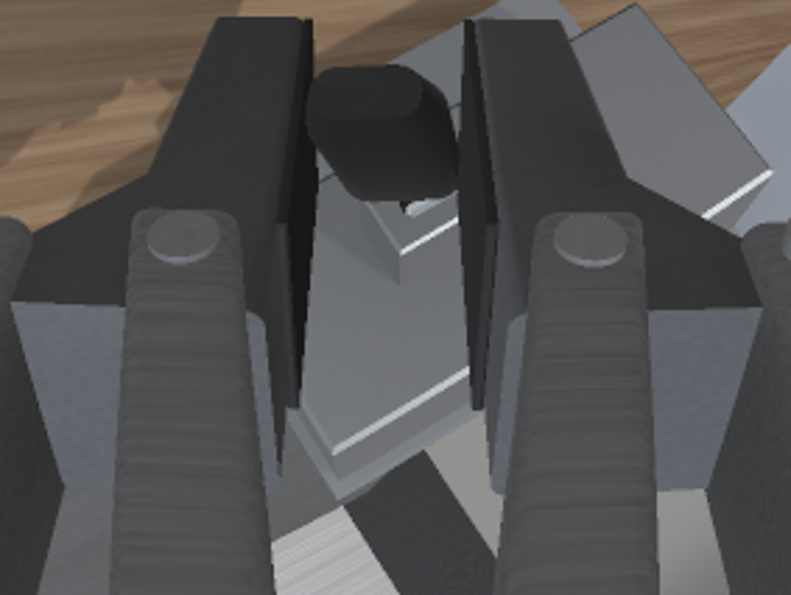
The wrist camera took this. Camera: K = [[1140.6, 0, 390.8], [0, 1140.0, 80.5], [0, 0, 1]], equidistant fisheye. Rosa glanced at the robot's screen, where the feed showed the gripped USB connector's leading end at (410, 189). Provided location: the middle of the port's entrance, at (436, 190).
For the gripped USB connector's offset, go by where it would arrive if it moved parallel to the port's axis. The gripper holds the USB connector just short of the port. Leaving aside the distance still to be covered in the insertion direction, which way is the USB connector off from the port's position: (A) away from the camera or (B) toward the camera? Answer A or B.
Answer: B

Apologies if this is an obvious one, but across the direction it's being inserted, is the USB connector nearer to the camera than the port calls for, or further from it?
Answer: nearer

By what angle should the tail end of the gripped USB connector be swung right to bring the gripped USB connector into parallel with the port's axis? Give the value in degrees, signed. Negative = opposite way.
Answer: 7

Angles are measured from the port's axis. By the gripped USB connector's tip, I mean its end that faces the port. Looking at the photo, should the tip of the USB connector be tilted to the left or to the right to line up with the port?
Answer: To the left.

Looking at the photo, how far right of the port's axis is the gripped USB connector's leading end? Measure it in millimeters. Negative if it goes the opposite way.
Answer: -2.7

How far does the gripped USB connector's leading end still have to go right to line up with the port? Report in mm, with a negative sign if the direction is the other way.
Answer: 2.7

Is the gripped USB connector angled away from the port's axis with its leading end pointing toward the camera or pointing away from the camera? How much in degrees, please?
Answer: away, 10°

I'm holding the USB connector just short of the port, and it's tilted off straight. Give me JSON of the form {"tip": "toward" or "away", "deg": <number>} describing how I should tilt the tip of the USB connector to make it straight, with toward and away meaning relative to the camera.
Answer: {"tip": "toward", "deg": 10}

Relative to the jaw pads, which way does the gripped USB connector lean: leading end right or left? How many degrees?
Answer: right, 7°

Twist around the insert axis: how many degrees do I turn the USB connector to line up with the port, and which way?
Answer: 32°, counterclockwise

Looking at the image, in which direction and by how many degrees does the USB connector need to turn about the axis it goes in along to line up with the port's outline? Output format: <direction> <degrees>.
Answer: counterclockwise 32

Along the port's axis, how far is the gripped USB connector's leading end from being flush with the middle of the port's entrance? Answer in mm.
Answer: 1.8 mm

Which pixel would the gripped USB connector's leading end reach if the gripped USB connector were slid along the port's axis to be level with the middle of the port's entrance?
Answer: (410, 196)
